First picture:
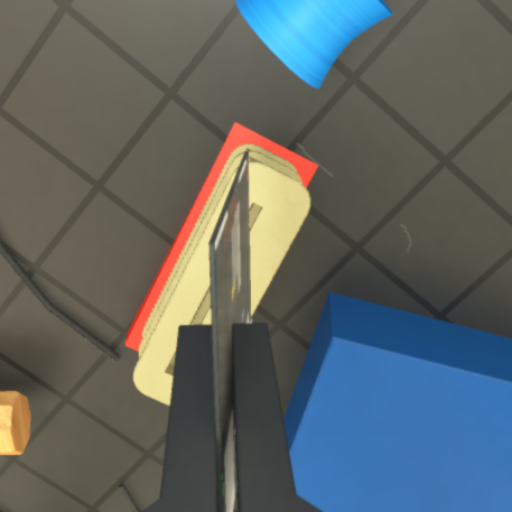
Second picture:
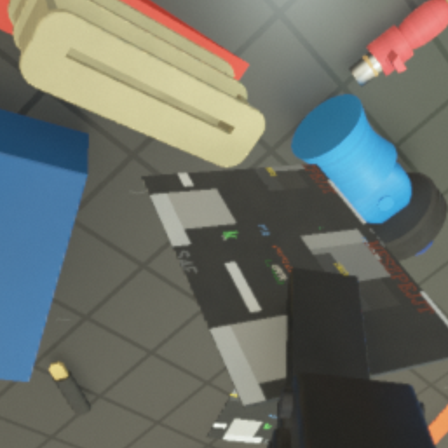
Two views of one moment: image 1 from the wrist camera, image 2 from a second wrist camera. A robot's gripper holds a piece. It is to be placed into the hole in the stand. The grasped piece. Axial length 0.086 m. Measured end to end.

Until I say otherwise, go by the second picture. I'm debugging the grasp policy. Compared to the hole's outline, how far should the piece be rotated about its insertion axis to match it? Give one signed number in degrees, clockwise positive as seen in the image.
28°
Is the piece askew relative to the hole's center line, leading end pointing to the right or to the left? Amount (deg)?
left, 3 degrees
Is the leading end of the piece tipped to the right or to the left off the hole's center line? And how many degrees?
left, 3 degrees
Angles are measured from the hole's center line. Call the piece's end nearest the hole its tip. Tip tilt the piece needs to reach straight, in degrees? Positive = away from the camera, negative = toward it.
-5°
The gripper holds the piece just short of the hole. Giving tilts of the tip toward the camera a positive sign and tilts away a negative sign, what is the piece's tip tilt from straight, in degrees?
-5°
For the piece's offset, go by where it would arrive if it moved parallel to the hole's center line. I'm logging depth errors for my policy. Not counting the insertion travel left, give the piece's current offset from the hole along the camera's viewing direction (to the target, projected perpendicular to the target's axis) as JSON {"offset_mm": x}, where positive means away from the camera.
{"offset_mm": 16}
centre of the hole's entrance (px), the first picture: [211, 292]
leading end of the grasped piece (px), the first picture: [248, 262]
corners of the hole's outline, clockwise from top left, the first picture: [252, 202], [262, 207], [174, 376], [164, 372]
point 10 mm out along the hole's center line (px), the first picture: [211, 304]
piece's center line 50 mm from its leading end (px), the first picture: [234, 334]
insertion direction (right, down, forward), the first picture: [-0.02, -0.36, 0.93]
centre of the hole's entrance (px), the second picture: [158, 95]
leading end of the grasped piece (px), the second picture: [234, 170]
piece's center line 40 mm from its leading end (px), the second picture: [284, 248]
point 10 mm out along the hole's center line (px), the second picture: [166, 112]
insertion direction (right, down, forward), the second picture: [-0.39, -0.69, 0.61]
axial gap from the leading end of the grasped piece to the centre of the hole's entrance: 27 mm
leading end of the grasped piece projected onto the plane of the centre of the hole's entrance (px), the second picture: [208, 122]
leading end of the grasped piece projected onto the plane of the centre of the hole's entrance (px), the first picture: [244, 236]
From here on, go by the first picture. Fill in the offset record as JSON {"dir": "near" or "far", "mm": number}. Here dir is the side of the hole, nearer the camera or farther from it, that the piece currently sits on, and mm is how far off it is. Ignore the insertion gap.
{"dir": "near", "mm": 16}
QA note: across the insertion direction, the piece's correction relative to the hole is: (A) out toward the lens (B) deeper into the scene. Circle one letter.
B
